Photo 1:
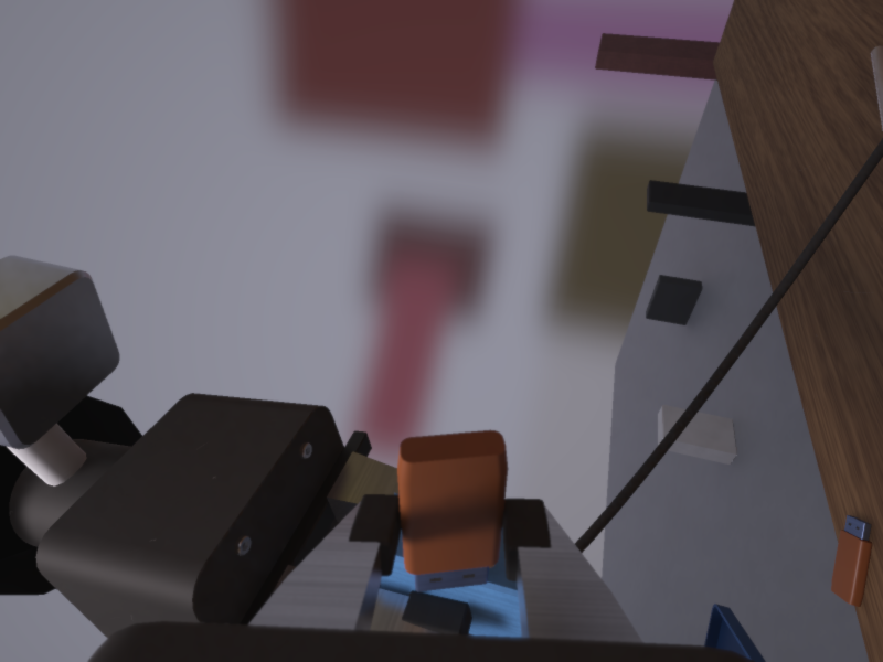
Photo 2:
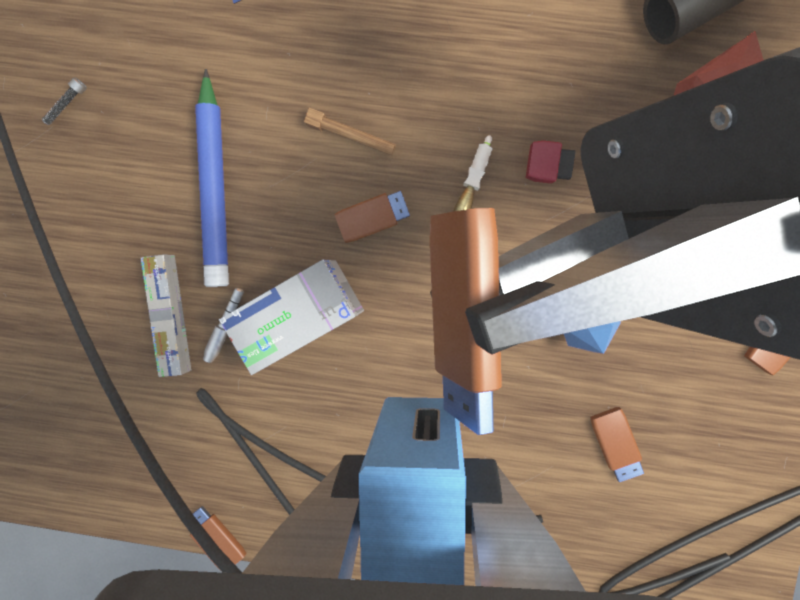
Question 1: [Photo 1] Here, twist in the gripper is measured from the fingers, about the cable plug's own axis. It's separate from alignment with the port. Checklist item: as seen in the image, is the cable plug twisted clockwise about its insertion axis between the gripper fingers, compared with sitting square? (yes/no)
No

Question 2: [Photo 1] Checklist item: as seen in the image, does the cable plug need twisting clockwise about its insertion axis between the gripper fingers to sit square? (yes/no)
Yes

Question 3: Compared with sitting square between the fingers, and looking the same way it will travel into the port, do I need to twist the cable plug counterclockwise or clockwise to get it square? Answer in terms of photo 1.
clockwise

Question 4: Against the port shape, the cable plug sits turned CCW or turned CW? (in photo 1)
CCW

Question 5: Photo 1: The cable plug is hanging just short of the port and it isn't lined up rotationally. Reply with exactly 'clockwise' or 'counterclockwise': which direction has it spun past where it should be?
counterclockwise

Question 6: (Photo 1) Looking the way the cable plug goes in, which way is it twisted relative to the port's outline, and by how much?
Counterclockwise, 24°

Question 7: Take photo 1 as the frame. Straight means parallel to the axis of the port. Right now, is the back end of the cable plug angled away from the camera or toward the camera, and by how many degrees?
Away from the camera, 2 degrees

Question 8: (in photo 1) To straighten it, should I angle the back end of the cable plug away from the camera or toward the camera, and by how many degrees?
Toward the camera, 2 degrees

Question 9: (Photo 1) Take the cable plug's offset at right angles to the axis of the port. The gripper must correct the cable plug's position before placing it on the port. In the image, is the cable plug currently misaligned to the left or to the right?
To the left

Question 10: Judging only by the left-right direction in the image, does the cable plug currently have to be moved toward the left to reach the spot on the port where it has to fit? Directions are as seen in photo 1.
No

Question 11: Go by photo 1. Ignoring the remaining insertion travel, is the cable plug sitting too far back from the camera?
No.

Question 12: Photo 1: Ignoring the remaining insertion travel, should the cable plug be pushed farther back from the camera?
Yes.
